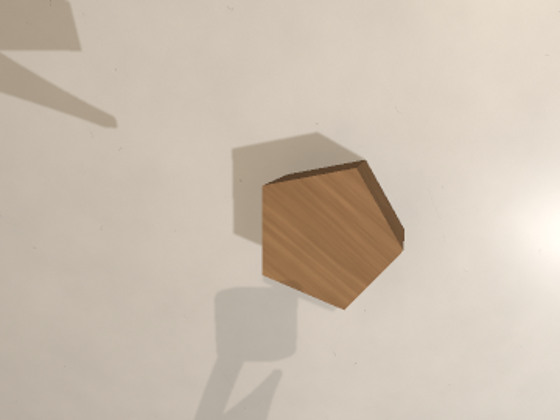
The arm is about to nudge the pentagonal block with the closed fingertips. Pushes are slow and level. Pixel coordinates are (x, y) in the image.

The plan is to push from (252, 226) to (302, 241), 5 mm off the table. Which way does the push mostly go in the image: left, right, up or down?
right

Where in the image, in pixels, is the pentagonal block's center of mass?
(333, 229)

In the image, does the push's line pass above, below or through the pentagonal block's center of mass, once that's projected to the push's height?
Below it

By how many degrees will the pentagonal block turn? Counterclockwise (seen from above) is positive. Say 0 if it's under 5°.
15
